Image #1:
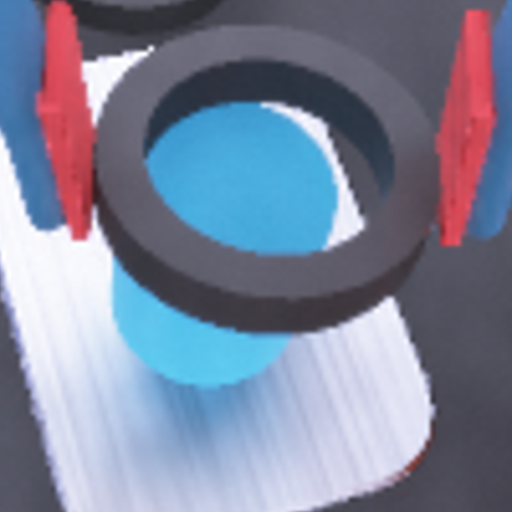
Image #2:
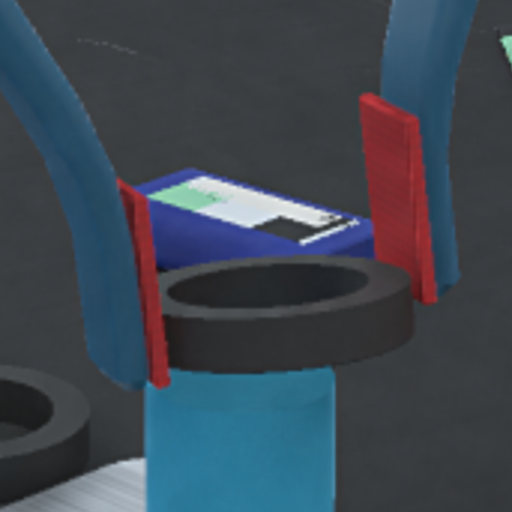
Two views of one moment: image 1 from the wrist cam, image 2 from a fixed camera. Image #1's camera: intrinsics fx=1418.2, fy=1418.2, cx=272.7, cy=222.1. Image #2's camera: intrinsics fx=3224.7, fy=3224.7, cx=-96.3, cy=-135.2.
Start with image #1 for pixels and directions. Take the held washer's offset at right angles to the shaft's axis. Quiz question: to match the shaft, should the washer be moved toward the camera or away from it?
Away from it
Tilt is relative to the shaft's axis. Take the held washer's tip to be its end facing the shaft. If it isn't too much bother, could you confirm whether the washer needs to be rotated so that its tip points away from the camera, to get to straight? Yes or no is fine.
Yes
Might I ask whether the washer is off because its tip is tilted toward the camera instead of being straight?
Yes
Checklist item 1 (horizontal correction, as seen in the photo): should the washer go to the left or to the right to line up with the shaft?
Left
